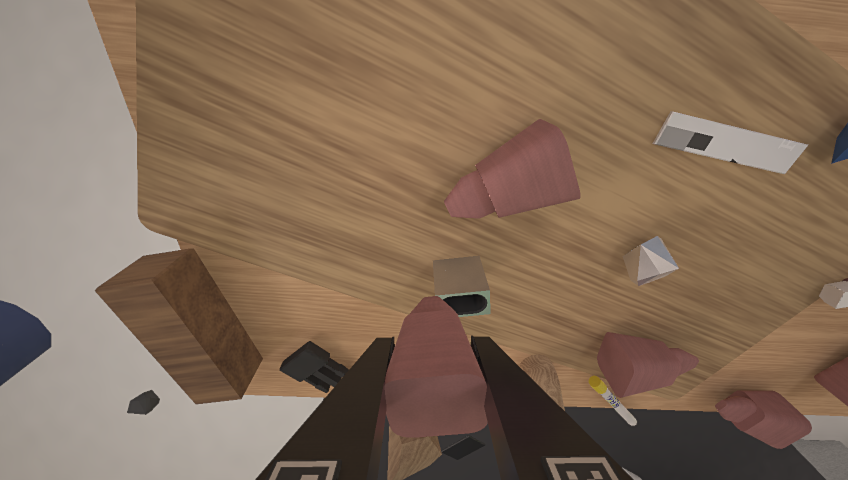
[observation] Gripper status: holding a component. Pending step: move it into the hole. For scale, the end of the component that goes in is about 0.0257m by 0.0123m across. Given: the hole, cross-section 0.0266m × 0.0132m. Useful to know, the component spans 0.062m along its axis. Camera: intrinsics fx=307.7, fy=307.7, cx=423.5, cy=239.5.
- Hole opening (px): [463, 305]
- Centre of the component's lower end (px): [431, 299]
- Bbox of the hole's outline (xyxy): [440, 295, 485, 314]
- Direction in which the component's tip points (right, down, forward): [-0.01, -0.50, 0.87]
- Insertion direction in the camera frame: [-0.01, -0.50, 0.87]
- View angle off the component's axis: 41°
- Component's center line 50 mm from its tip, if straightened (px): [434, 380]
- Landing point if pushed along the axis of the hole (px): [430, 292]
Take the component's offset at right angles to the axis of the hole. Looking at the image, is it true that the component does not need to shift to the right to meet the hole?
No
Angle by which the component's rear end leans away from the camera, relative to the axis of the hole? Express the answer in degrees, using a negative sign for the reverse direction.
0
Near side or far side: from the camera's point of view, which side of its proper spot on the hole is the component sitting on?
Near side
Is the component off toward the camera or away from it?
toward
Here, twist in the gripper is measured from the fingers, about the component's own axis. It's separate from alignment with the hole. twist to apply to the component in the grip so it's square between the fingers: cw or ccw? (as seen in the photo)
cw
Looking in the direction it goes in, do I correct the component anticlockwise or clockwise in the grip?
clockwise
